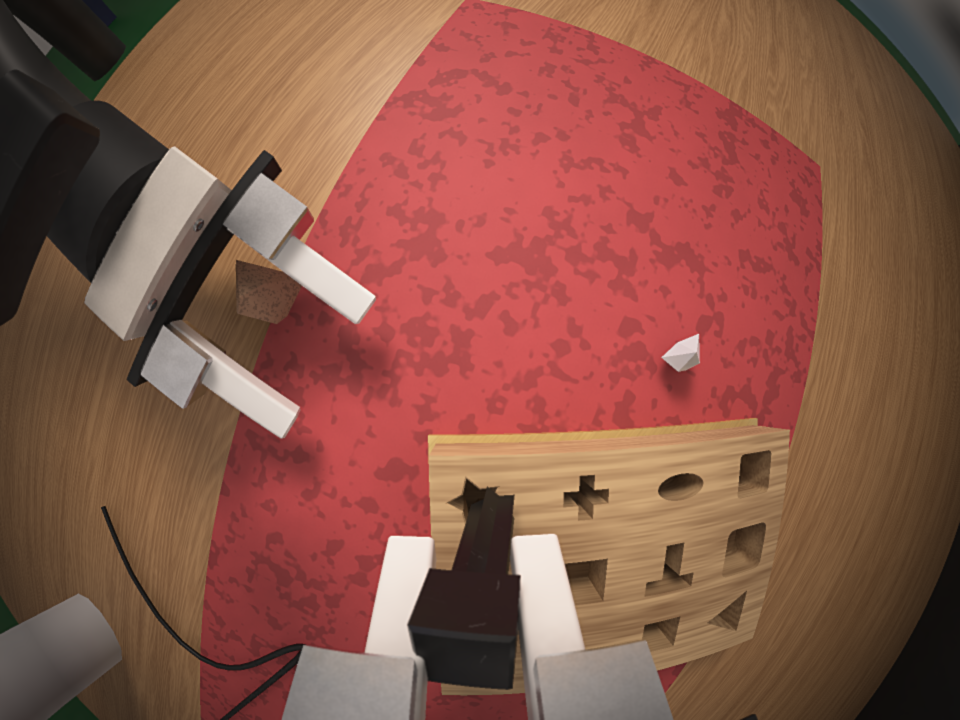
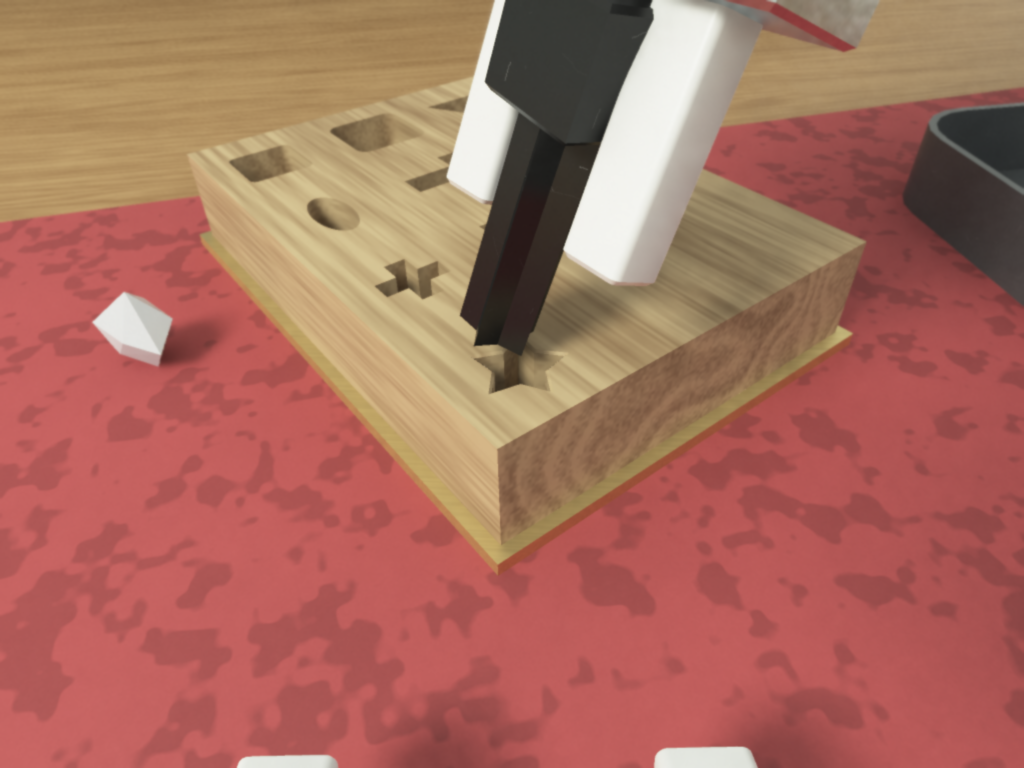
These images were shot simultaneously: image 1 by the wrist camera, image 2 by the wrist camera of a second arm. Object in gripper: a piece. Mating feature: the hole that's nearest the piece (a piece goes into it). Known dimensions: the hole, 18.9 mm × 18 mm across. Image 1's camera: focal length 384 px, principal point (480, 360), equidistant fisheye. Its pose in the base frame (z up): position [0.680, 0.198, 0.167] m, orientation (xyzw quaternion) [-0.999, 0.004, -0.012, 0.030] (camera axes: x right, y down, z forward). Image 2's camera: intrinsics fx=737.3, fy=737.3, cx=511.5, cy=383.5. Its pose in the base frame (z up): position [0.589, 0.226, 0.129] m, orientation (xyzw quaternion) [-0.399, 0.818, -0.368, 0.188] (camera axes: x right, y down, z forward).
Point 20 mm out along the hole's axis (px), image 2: (518, 282)
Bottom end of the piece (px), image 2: (497, 331)
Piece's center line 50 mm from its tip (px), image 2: (577, 92)
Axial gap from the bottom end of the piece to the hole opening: 4.8 mm

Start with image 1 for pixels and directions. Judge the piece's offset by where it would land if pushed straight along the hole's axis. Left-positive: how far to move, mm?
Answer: 6.8 mm

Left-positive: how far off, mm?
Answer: -6.8 mm

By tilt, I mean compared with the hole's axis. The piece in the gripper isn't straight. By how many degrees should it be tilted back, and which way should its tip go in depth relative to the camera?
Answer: 13°, tip away from the camera
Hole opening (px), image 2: (519, 364)
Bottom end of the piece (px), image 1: (495, 505)
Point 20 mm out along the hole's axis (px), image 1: (476, 522)
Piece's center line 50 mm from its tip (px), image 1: (473, 611)
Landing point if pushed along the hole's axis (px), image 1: (494, 501)
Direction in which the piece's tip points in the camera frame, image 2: [-0.28, 0.74, 0.62]

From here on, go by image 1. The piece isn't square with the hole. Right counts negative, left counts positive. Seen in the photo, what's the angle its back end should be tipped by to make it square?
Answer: -11°

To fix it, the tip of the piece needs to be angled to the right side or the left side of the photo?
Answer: It needs to be angled to the left side.
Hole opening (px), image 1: (475, 503)
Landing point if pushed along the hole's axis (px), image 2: (497, 349)
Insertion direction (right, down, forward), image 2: [0.01, 0.75, 0.66]
